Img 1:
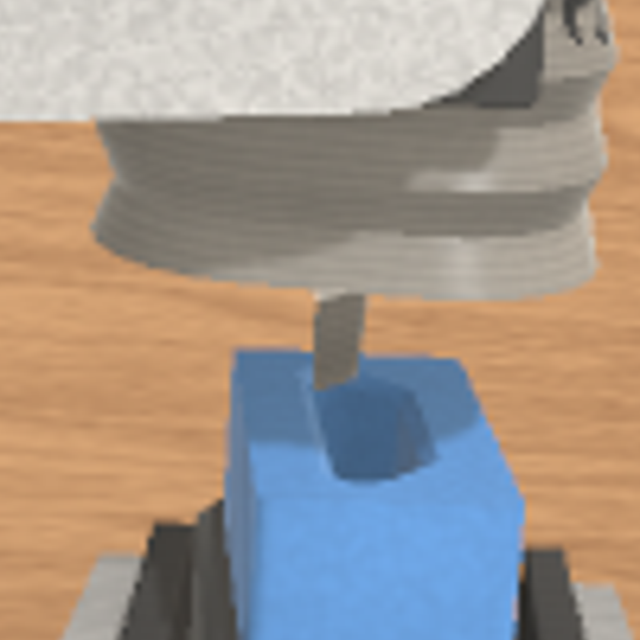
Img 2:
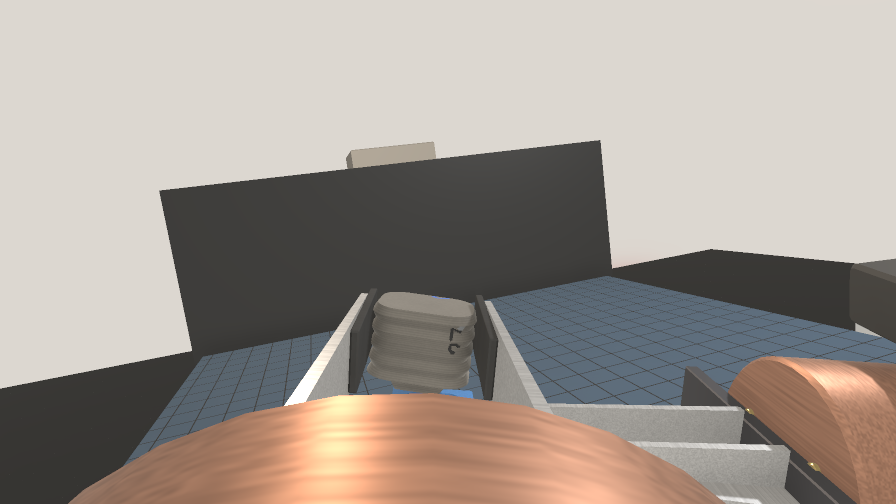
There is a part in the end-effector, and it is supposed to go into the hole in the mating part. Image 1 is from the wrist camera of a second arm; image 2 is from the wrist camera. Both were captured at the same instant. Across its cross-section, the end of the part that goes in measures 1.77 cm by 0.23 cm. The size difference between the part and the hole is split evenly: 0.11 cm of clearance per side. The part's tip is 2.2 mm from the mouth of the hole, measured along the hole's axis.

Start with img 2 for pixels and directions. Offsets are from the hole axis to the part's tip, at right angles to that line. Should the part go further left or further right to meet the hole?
right

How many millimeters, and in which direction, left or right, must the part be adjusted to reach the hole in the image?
6 mm, right

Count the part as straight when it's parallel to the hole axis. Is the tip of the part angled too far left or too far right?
Too far left

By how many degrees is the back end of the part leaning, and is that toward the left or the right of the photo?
3°, toward the right.

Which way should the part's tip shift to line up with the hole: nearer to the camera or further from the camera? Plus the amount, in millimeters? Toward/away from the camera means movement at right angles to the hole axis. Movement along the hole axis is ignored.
further, 1 mm

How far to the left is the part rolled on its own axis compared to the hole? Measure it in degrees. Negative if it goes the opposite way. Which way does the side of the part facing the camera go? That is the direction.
+7
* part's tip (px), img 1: [340, 349]
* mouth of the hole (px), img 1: [367, 421]
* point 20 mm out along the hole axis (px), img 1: [397, 20]
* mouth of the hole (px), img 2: [432, 396]
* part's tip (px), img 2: [416, 391]
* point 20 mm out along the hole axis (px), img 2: [437, 340]
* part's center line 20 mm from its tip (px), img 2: [423, 334]
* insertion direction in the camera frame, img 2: [-0.07, 0.99, 0.16]
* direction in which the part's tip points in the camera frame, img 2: [-0.12, 0.98, 0.15]
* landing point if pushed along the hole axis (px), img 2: [416, 397]
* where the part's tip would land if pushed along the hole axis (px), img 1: [337, 391]
